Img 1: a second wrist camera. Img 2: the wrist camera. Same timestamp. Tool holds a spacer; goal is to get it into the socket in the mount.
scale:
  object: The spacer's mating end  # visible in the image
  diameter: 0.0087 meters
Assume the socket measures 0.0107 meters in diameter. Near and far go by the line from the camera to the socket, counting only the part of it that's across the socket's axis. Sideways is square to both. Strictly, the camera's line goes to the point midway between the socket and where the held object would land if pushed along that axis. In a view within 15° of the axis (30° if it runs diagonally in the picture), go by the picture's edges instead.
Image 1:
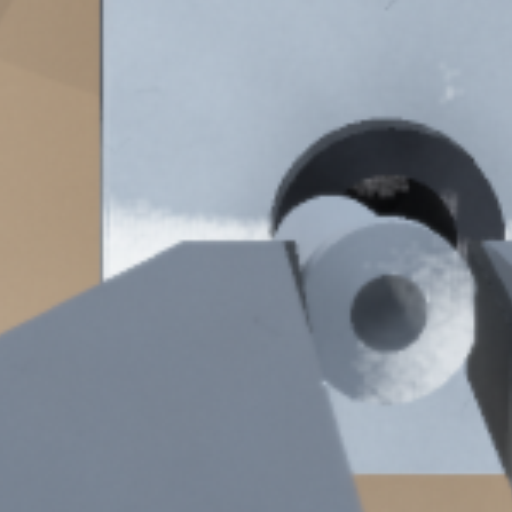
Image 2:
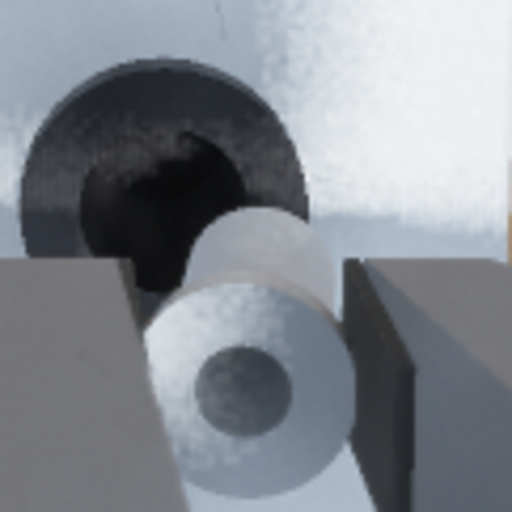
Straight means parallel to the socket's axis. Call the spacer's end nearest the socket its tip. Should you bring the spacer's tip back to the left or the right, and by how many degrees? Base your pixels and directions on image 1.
The right, 7°

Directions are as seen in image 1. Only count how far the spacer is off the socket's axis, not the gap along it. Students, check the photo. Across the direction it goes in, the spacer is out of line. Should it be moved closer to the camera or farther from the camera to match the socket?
Farther

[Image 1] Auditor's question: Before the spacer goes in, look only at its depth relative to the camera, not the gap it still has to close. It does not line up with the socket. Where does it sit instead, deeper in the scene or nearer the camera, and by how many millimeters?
Nearer the camera, 3.7 mm
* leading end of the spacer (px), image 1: (329, 254)
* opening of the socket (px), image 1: (389, 242)
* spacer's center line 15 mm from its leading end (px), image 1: (378, 302)
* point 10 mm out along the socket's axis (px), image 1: (406, 279)
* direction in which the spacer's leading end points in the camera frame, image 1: [-0.15, -0.07, 0.99]
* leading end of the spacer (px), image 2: (261, 277)
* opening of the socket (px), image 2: (163, 210)
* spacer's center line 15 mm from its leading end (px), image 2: (246, 370)
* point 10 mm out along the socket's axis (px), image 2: (167, 252)
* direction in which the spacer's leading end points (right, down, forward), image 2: [0.15, -0.19, 0.97]
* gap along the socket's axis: 9.3 mm
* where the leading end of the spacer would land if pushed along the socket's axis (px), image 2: (251, 237)
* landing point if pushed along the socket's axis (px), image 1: (317, 222)
